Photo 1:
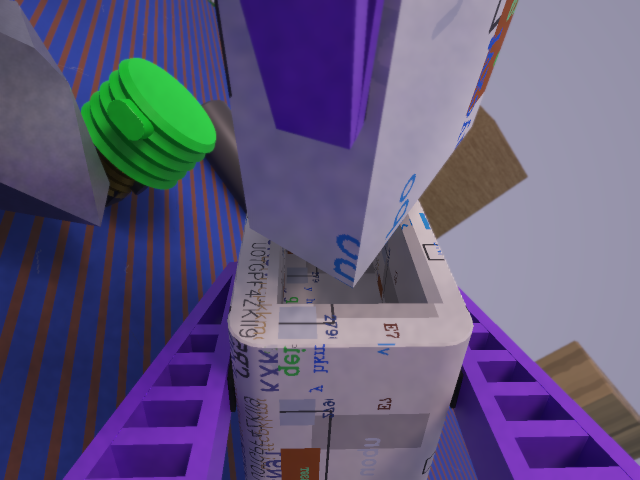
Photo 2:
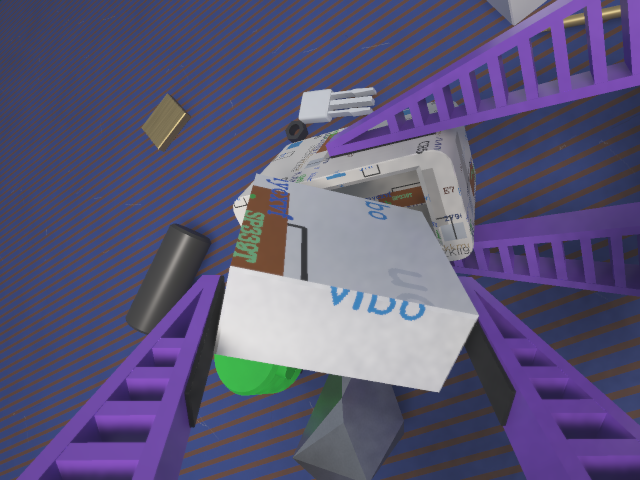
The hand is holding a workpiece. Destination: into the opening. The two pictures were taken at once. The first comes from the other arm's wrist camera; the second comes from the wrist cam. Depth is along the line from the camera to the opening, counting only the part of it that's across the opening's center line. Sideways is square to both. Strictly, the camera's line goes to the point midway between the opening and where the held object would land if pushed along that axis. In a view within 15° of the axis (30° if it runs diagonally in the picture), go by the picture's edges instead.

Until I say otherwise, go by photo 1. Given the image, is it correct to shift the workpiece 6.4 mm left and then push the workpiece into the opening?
No. Swing the workpiece's tail end 19° away from the camera, pivoting on its leading end. Twist it 36° counterclockwise, as seen from its tail end. Then make that move, and slide it straight in.
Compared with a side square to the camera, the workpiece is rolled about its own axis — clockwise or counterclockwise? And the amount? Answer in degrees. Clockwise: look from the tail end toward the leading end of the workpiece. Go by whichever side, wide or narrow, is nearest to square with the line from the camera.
Clockwise, 23°
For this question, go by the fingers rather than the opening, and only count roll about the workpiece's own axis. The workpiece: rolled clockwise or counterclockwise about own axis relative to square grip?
Clockwise
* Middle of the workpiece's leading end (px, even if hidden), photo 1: [371, 174]
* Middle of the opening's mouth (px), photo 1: [340, 212]
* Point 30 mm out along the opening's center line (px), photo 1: [349, 86]
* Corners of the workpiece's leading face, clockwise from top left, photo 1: [386, 95], [466, 129], [351, 285], [255, 229]
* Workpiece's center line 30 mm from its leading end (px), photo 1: [391, 54]
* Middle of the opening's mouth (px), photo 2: [345, 225]
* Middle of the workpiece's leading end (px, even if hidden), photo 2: [331, 224]
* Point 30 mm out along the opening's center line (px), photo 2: [322, 273]
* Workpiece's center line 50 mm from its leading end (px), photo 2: [341, 311]
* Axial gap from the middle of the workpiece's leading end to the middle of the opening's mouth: 10.1 mm
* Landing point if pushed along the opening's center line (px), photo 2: [338, 210]
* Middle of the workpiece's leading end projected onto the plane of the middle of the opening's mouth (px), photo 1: [367, 212]
